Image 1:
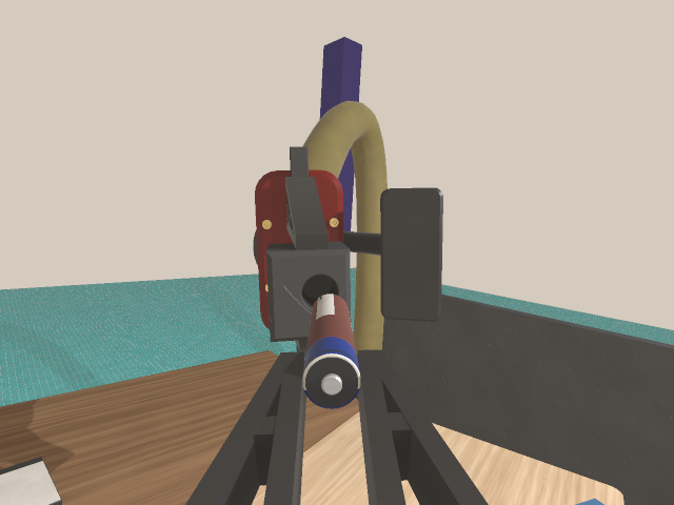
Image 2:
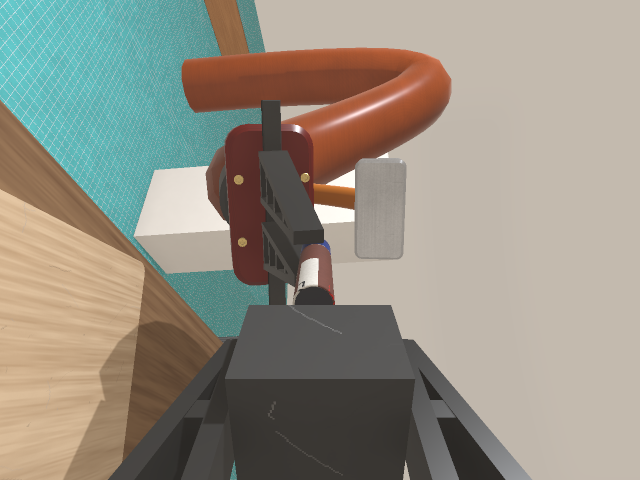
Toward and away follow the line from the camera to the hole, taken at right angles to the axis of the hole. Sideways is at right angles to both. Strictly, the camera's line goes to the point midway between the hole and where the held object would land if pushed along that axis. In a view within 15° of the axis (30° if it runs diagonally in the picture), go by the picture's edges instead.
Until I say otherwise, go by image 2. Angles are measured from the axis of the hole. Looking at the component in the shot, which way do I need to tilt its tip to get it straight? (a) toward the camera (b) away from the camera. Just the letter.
b
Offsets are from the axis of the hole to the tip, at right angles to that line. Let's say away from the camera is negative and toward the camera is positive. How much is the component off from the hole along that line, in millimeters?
+1.8 mm
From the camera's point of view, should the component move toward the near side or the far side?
Toward the far side.
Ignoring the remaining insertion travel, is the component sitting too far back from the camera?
No.
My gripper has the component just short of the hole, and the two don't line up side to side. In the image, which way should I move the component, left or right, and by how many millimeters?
Right, 2.6 mm
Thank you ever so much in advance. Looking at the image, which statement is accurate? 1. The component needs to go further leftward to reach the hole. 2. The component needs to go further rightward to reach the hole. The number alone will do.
2
